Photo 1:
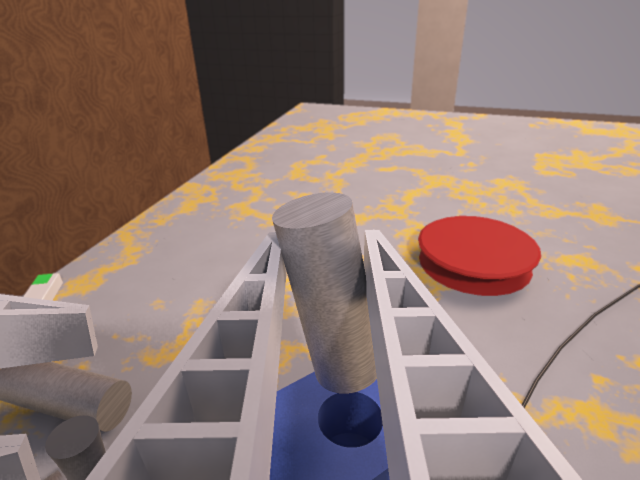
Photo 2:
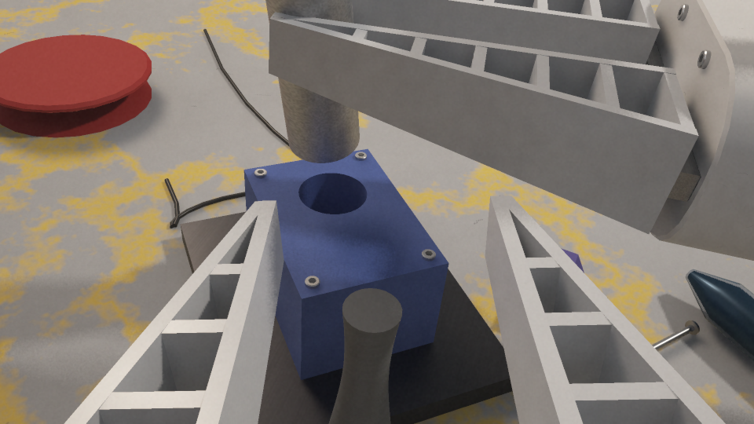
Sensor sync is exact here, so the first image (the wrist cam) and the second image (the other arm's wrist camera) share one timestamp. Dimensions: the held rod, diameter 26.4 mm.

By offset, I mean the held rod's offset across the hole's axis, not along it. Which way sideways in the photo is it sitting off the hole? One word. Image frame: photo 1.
left
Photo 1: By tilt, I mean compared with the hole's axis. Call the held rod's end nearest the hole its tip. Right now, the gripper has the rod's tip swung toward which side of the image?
Right
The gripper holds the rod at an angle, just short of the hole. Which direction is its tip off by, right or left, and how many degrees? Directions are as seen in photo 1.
Right, 10 degrees
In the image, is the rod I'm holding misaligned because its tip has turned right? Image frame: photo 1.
Yes
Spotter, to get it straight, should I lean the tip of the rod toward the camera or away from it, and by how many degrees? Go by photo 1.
Away from the camera, 3°
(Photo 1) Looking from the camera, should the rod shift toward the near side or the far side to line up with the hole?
Near side
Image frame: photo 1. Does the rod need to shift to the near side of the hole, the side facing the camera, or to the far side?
near
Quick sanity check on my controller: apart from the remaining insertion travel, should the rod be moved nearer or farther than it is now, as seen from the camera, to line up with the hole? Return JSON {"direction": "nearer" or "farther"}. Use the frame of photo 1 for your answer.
{"direction": "nearer"}
